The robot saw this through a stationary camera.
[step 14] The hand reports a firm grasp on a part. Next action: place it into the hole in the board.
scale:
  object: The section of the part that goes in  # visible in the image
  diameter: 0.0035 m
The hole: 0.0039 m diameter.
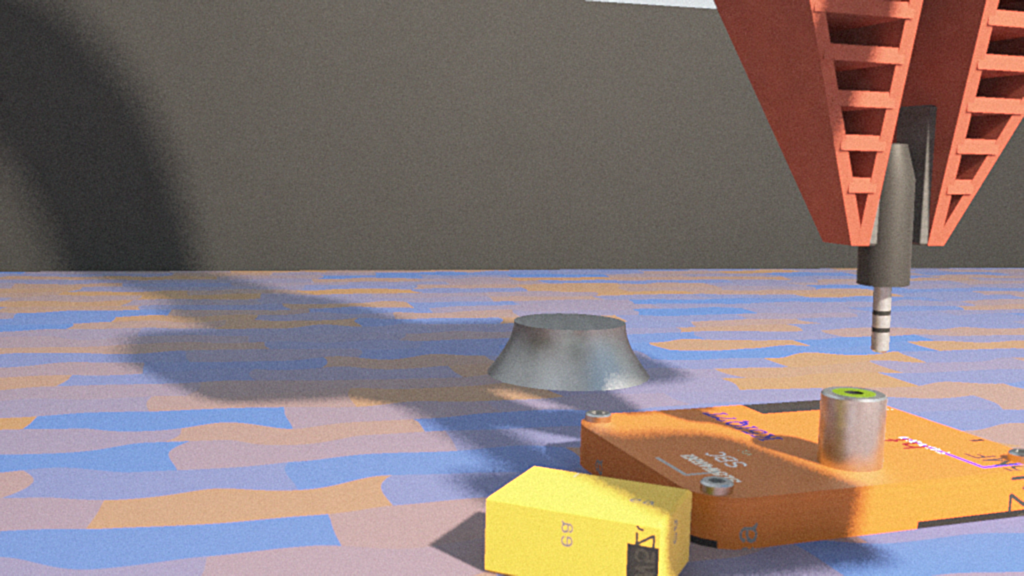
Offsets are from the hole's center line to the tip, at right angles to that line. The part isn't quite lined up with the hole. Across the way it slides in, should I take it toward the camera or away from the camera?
away
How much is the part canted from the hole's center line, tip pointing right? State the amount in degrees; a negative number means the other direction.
1.0
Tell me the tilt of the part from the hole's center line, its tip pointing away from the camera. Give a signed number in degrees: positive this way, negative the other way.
2.6
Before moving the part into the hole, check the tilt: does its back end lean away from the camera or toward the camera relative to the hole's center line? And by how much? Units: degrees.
Toward, 2.6°
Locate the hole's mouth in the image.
(853, 392)
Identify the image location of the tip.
(879, 351)
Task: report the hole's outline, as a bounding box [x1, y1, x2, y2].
[844, 390, 863, 394]
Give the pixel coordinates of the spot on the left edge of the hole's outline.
(844, 391)
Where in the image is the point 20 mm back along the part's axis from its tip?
(884, 254)
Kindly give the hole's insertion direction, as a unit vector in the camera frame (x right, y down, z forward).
[-0.02, 0.99, 0.12]
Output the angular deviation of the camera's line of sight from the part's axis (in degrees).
78.0°
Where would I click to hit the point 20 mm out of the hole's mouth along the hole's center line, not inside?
(859, 297)
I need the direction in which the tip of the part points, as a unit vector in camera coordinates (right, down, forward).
[0.01, 0.99, 0.16]
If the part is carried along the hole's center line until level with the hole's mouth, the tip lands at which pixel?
(876, 396)
